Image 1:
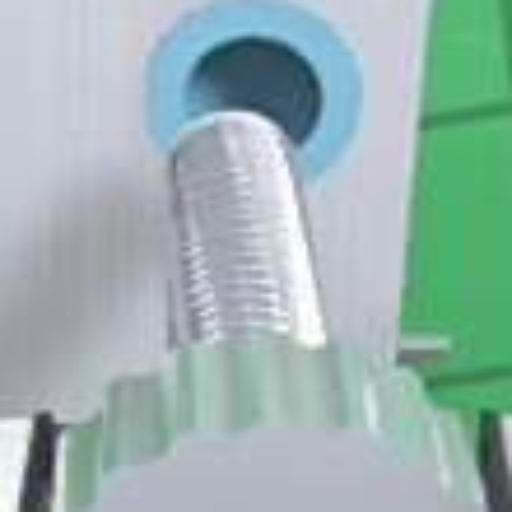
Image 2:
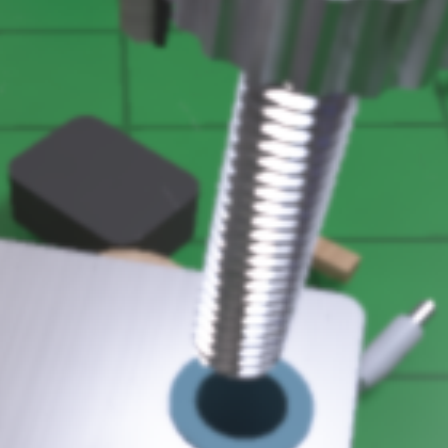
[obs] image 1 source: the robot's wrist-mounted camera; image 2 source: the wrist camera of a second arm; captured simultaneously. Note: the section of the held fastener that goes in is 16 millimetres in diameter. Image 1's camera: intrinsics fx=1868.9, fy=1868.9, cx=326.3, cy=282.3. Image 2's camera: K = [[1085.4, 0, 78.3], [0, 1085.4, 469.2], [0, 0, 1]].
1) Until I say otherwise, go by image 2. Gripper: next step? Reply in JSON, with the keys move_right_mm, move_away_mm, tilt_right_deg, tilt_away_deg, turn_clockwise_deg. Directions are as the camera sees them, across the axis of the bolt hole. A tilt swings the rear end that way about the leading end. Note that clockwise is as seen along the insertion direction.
{"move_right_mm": 2.5, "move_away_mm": 1.0, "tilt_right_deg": -3, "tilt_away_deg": 0, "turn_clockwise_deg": 0}
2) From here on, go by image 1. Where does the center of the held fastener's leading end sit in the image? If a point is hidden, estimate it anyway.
[231, 170]
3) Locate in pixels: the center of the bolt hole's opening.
[253, 100]
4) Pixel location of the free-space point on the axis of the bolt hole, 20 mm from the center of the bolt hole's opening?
[254, 175]
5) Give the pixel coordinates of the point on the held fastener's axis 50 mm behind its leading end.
[254, 419]
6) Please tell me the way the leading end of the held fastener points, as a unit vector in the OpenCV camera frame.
[-0.09, -0.51, 0.85]
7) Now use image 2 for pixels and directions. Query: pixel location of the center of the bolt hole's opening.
[241, 402]
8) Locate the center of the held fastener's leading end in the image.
[237, 343]
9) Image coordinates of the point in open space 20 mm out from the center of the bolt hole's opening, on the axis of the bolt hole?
[255, 329]
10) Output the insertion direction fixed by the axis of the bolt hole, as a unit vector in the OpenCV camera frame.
[0.01, 0.56, 0.83]
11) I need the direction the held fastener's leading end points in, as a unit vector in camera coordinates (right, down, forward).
[-0.04, 0.55, 0.83]
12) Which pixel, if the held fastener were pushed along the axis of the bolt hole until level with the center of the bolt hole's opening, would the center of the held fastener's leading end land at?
[226, 404]
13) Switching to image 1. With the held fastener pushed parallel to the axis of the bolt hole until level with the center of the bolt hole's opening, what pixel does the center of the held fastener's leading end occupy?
[232, 107]
